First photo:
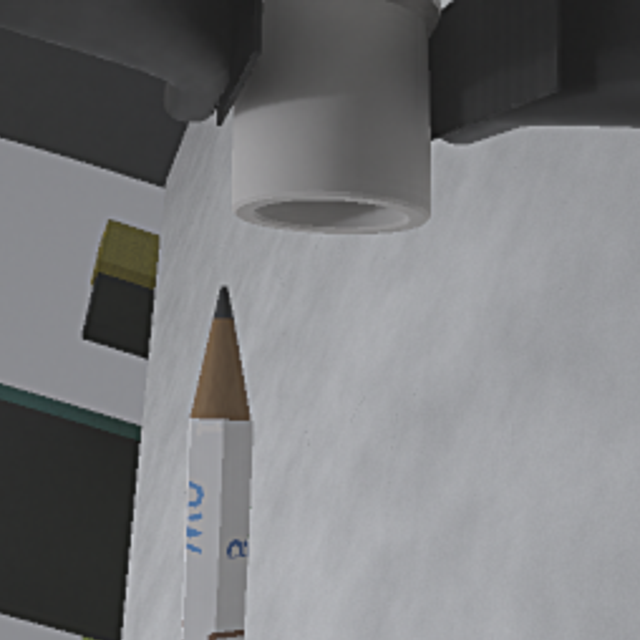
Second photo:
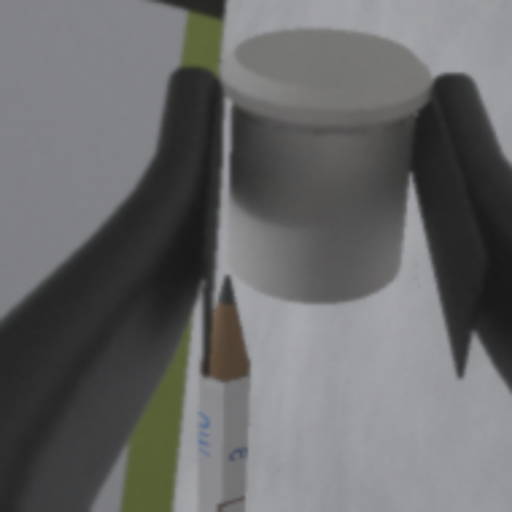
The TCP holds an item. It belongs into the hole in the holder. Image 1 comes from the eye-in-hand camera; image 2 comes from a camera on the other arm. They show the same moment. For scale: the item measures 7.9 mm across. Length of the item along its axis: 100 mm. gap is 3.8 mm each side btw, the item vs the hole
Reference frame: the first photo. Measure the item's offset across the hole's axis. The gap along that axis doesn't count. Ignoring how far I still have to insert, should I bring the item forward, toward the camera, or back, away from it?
I should bring it forward.
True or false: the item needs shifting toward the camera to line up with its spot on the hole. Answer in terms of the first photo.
True
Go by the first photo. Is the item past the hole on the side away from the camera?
Yes
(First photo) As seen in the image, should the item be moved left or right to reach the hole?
Right
